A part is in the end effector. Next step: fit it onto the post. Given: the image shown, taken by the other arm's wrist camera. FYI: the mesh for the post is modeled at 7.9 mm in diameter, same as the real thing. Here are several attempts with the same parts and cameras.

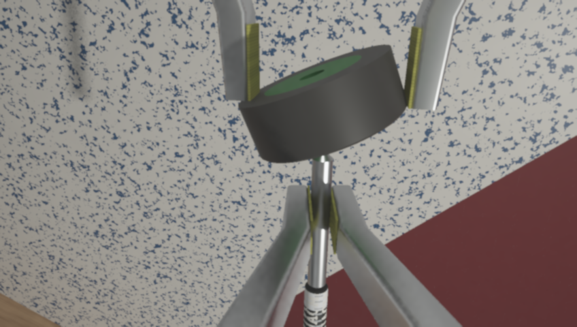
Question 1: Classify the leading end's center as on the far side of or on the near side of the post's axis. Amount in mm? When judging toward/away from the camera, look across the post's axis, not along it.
1 mm to the near side
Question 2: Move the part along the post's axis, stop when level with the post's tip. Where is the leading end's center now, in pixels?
[329, 154]

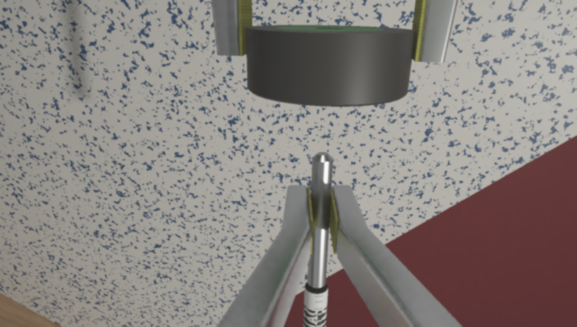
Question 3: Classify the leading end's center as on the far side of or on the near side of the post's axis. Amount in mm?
0 mm
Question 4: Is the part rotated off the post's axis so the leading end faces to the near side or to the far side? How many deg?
0°
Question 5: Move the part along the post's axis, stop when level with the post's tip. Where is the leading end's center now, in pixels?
[322, 153]

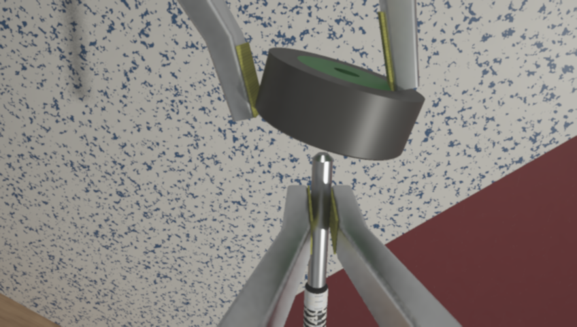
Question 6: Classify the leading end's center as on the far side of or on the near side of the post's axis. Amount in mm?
0 mm
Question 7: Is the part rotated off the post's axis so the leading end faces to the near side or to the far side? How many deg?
0°
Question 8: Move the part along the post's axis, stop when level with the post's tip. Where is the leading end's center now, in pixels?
[326, 153]

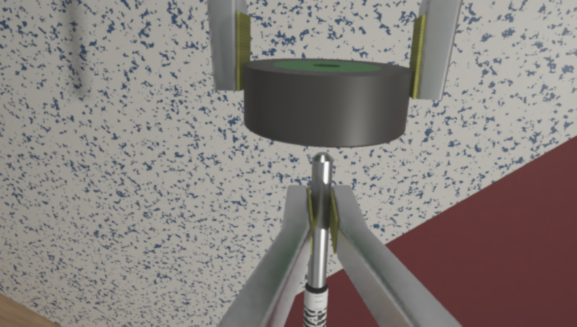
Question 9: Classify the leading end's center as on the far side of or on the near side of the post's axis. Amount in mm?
5 mm to the near side
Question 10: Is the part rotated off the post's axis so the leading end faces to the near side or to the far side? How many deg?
2° to the near side
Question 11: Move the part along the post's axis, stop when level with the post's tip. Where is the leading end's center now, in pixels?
[321, 158]

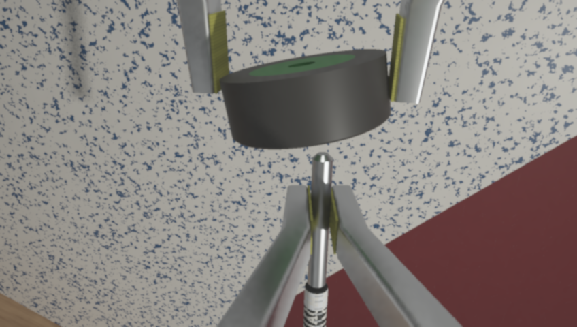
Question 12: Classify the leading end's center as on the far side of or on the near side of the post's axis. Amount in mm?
5 mm to the near side
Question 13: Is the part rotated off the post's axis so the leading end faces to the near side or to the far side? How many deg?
0°
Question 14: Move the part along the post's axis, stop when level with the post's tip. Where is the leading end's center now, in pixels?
[308, 157]

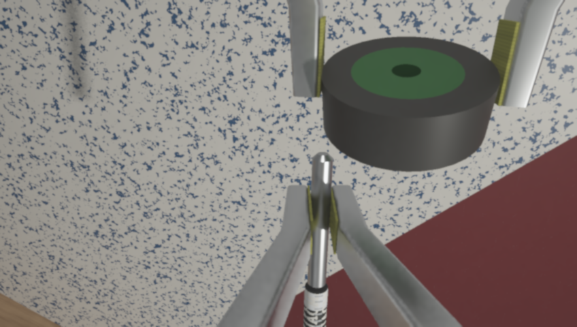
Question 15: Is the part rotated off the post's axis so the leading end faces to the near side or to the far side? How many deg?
19° to the far side
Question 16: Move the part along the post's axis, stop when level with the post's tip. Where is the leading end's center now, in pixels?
[396, 156]
